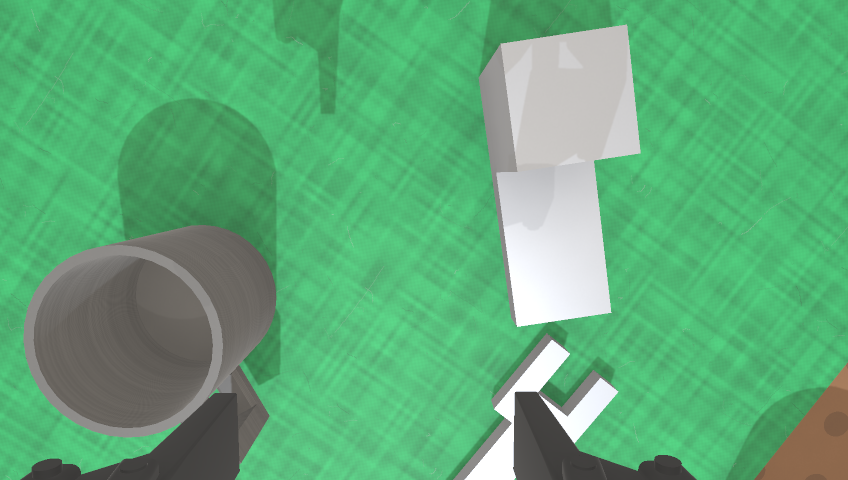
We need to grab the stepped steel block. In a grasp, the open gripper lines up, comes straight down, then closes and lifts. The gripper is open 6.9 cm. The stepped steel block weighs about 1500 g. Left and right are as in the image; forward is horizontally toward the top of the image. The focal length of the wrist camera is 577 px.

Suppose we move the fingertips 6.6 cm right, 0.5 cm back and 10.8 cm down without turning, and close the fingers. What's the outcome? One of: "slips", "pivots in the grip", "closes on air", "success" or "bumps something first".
closes on air

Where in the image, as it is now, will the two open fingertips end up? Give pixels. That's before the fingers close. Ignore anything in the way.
[465, 333] and [622, 333]

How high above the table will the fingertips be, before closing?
2.7 cm
